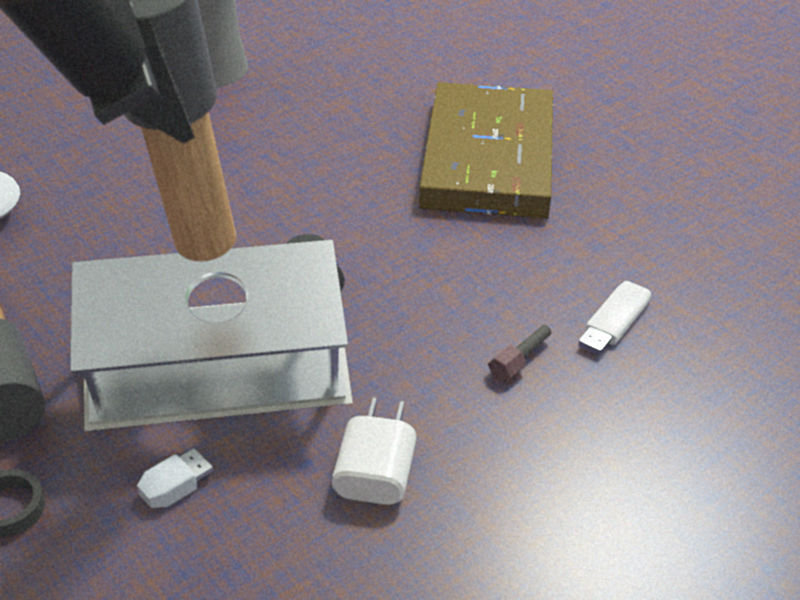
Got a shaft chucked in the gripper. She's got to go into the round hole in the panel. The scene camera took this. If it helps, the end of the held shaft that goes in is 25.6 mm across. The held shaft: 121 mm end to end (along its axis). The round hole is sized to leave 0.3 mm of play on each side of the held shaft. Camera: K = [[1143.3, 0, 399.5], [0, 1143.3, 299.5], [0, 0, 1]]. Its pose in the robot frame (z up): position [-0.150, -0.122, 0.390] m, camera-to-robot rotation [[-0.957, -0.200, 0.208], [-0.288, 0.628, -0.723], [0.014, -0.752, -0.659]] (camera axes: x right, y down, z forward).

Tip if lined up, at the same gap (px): (208, 238)
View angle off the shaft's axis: 45.8 deg
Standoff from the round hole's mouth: 42.4 mm
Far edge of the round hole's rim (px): (213, 273)
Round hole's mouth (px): (216, 297)

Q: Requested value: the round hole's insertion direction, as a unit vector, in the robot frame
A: [0.11, -0.22, -0.97]

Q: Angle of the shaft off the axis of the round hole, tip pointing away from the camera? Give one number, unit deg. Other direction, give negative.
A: -7.6
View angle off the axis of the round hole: 35.1 deg
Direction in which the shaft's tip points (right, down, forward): [0.05, 0.66, 0.75]
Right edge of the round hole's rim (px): (246, 293)
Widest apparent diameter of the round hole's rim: 59 px
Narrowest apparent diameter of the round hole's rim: 48 px

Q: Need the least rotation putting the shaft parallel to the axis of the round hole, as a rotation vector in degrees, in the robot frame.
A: [-5, -7, 1]
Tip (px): (205, 239)

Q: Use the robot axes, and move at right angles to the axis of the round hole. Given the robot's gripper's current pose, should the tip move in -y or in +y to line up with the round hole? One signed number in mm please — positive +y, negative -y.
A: -0.6

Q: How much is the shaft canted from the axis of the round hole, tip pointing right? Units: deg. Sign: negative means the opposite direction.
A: +4.4

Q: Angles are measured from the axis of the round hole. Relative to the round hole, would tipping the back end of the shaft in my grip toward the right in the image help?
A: Yes
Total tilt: 8.8 deg
